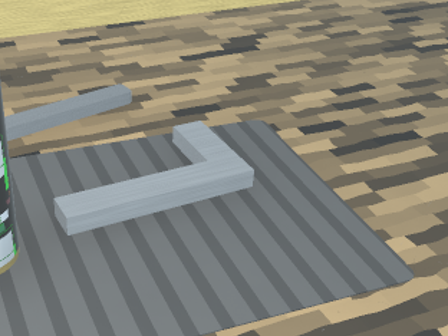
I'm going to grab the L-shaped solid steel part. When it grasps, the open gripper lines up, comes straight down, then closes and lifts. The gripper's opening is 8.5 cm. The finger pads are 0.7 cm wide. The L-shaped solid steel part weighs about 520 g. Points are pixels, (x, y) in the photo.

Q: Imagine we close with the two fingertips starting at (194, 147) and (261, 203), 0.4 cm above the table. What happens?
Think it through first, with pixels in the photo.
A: Way in: a finger hits the L-shaped solid steel part at (198, 135).
Answer: A finger hits the L-shaped solid steel part on the way in.
